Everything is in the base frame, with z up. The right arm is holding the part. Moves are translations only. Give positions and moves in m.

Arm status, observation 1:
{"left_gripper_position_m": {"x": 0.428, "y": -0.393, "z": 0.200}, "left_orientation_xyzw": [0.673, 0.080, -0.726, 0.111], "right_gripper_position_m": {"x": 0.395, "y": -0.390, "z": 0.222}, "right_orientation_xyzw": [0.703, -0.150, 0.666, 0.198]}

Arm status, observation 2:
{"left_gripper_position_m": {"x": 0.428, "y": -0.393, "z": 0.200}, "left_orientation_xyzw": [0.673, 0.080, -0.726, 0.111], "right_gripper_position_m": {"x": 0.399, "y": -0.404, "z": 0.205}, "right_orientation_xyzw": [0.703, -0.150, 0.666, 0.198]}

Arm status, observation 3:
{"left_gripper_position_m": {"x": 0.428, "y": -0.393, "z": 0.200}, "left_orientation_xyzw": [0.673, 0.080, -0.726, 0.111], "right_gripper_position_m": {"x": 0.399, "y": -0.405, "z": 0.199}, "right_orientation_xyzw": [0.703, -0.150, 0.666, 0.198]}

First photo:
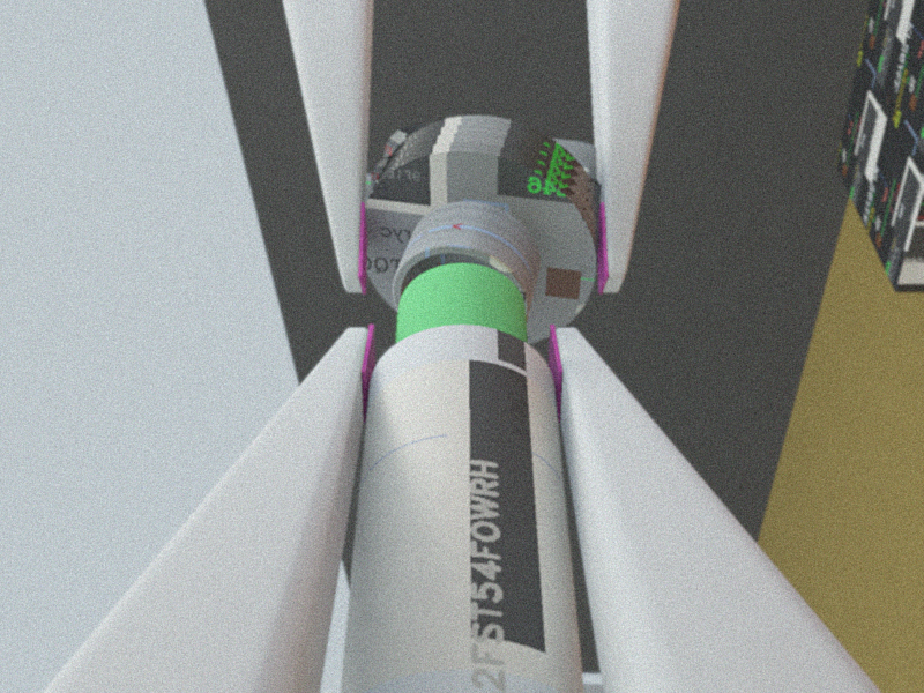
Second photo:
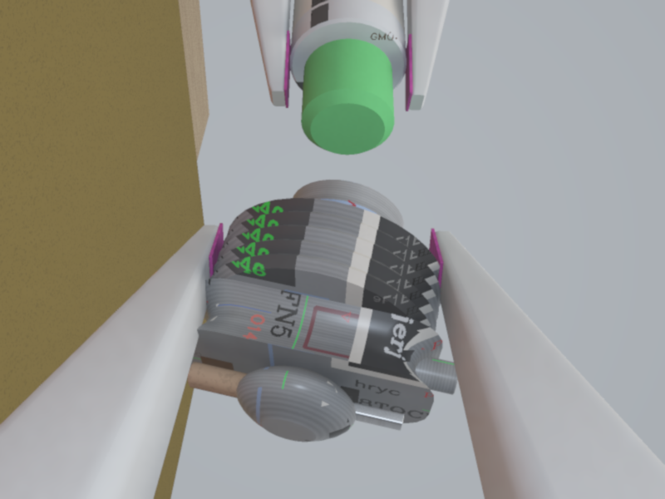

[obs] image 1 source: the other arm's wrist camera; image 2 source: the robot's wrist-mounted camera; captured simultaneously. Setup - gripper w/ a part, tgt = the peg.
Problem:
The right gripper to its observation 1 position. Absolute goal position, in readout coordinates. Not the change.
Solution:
{"x": 0.395, "y": -0.390, "z": 0.222}
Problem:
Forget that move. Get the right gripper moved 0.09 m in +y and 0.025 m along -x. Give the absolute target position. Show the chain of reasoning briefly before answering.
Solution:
Now at {"x": 0.399, "y": -0.405, "z": 0.199}
Move by {"x": -0.025, "y": 0.090, "z": 0.000}
x: 0.399 - 0.025 = 0.374
y: -0.405 + 0.090 = -0.315
z: 0.199 + 0.000 = 0.199
Answer: {"x": 0.374, "y": -0.315, "z": 0.199}
